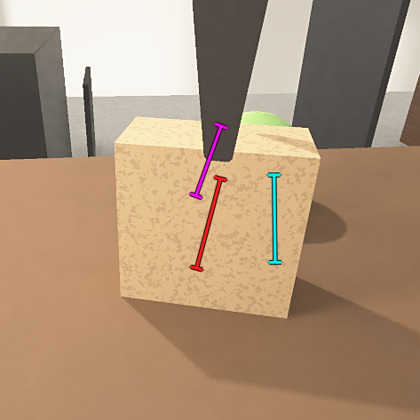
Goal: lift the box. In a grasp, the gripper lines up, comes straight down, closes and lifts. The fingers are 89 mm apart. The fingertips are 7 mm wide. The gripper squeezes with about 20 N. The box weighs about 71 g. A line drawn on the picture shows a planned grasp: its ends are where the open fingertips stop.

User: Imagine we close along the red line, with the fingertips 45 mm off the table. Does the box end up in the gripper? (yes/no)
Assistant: yes
